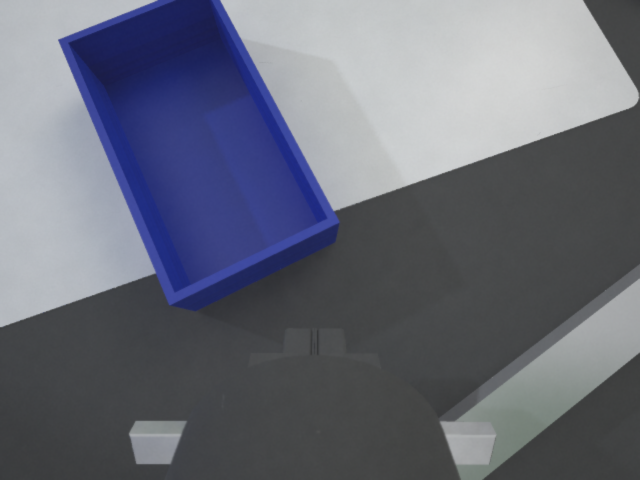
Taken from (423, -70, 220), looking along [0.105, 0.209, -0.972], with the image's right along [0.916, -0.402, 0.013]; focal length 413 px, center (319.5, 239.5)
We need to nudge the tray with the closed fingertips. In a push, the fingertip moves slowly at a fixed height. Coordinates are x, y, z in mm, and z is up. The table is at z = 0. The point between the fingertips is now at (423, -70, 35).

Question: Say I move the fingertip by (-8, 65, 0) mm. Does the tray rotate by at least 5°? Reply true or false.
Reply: false
